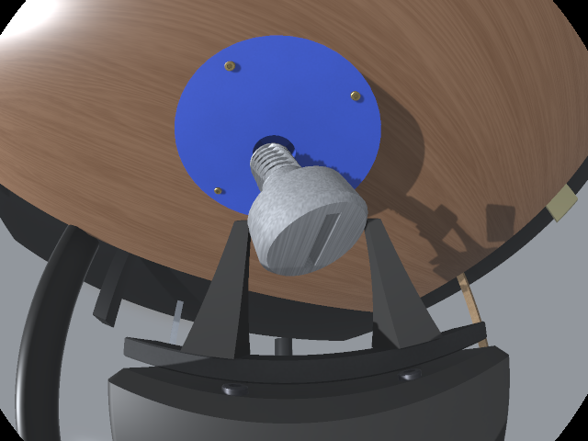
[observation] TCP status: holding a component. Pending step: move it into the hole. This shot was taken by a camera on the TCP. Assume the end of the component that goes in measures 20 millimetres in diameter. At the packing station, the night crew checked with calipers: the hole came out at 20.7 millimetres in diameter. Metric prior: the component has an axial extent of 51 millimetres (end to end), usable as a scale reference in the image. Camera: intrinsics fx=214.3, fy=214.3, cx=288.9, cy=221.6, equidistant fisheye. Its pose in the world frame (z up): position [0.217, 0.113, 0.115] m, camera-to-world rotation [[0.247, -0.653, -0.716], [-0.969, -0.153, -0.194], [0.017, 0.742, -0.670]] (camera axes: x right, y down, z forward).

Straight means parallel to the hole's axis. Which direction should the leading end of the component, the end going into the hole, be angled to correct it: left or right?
right
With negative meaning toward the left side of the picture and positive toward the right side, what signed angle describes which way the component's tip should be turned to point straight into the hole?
+20°
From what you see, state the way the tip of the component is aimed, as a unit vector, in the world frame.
[-0.08, 0.34, -0.94]
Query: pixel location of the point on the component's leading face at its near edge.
(271, 143)
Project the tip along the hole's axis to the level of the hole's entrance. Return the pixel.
(270, 157)
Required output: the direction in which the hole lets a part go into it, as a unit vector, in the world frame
[0.00, 0.00, -1.00]
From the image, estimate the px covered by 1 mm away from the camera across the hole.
1.8
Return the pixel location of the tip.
(269, 160)
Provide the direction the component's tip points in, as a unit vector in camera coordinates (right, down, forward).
[-0.36, -0.70, 0.62]
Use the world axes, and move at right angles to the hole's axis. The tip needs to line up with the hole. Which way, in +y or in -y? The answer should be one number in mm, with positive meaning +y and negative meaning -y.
-1.6
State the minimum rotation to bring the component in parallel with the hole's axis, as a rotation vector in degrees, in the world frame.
[-20, -5, 0]
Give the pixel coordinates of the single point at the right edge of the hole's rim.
(295, 156)
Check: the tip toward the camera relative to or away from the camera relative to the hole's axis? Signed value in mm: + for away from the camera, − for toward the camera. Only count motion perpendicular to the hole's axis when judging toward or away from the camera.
1.7
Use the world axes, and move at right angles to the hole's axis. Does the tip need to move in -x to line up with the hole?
No
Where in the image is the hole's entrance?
(274, 154)
